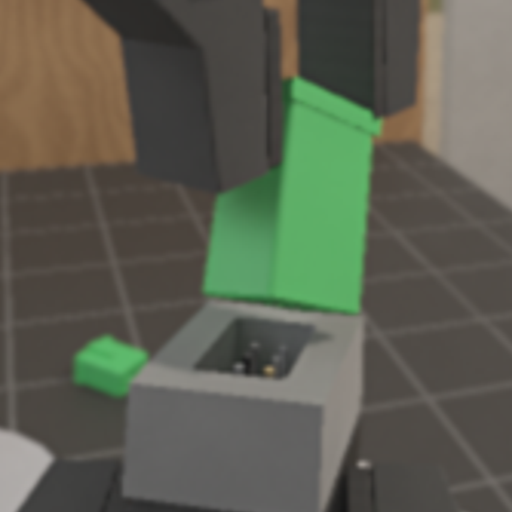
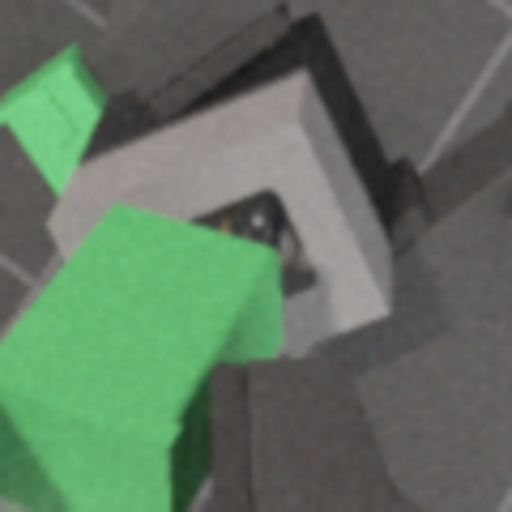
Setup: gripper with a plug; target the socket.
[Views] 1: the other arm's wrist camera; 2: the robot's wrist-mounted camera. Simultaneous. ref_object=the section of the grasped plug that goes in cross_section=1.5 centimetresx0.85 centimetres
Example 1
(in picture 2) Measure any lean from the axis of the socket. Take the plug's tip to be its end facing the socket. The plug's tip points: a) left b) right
b
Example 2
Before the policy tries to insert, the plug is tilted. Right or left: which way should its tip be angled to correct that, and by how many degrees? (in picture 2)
Left, 15 degrees
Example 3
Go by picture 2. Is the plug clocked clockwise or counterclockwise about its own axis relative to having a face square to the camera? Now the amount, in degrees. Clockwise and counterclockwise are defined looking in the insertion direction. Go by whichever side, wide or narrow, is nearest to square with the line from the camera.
32° counterclockwise
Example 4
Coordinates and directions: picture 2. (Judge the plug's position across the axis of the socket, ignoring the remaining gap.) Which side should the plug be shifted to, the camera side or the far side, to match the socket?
The far side, 1.7 mm.
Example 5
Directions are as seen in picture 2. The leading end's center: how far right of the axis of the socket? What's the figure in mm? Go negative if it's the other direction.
-1.4
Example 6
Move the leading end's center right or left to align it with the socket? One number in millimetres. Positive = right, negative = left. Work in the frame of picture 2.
+1.4
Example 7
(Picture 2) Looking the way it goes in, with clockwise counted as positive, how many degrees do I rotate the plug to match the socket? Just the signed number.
-25
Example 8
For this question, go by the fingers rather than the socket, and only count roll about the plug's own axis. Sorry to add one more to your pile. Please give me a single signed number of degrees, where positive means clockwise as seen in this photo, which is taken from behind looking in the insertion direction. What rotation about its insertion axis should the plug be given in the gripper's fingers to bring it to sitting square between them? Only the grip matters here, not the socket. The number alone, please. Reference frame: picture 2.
3
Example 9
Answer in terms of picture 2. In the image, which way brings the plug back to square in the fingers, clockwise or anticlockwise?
clockwise
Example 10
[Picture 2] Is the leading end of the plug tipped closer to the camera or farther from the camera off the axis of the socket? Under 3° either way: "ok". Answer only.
Closer
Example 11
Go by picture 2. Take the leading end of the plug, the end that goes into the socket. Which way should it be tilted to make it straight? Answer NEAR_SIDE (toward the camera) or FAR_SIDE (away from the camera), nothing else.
FAR_SIDE
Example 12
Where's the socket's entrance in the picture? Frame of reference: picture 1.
(258, 345)
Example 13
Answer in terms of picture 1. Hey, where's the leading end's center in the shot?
(282, 305)
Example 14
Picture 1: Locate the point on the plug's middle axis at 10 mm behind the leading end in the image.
(294, 197)
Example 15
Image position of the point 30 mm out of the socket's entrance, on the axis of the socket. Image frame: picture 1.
(273, 30)
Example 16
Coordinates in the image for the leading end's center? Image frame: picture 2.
(196, 269)
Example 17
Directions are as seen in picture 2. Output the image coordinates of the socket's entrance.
(215, 267)
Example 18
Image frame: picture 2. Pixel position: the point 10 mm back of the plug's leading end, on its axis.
(135, 360)
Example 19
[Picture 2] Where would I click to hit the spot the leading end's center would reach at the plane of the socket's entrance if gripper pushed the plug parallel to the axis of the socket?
(204, 242)
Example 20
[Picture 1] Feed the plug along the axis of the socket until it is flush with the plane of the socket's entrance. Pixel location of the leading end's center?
(281, 348)
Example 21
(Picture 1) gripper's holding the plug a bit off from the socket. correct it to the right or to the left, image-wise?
to the left
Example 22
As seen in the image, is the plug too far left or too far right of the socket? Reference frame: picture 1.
Too far right
